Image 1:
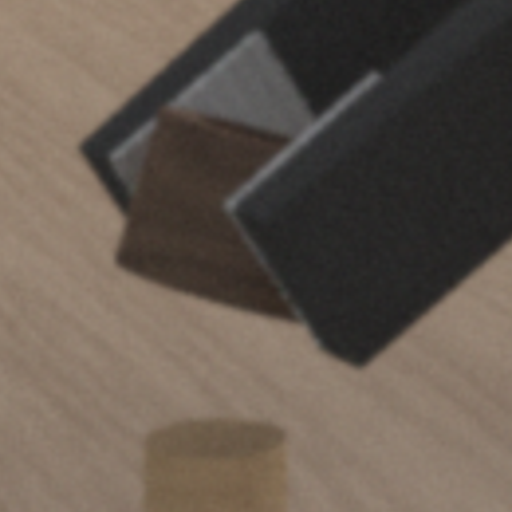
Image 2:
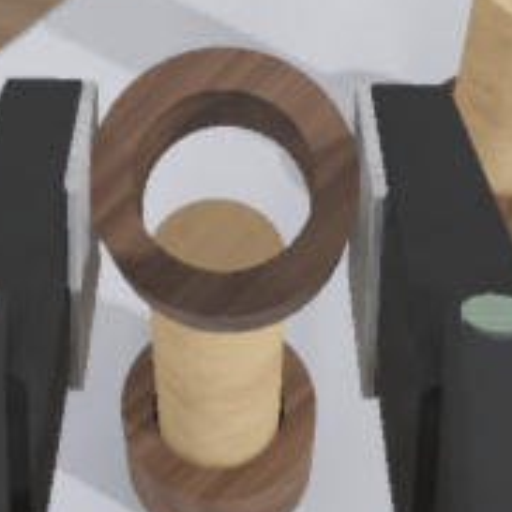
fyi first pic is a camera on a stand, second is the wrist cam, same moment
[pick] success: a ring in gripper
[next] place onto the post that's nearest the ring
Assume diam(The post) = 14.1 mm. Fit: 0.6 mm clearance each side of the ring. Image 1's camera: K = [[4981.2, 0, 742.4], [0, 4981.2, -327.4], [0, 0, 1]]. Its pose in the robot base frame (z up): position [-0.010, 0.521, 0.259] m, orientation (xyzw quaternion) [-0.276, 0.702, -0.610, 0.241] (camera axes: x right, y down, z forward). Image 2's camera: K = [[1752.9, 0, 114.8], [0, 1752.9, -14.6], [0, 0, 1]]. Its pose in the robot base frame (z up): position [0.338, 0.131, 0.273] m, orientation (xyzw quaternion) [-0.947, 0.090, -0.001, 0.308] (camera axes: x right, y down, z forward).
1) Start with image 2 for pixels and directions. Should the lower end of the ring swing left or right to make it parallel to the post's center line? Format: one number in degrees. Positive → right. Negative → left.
-1.0
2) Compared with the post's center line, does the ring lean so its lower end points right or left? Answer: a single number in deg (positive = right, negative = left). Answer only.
+1.0
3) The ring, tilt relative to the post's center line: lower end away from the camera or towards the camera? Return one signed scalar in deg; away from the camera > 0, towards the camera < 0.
+19.7
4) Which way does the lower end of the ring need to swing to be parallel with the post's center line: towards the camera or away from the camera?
Towards
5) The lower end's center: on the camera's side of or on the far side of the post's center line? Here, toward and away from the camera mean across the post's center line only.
Camera's side
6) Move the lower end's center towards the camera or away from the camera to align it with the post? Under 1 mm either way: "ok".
Away
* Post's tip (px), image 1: (214, 438)
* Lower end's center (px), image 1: (224, 294)
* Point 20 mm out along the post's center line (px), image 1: (211, 241)
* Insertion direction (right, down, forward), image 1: [0.00, 0.99, 0.14]
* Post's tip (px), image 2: (216, 260)
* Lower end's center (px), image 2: (226, 208)
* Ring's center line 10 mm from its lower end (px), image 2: (224, 190)
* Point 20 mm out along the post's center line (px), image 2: (215, 158)
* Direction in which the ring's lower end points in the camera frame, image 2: [0.08, 0.28, 0.96]
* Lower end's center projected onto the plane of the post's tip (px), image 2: (226, 277)
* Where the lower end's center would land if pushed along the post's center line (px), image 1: (226, 433)
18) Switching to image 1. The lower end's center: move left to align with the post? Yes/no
Yes
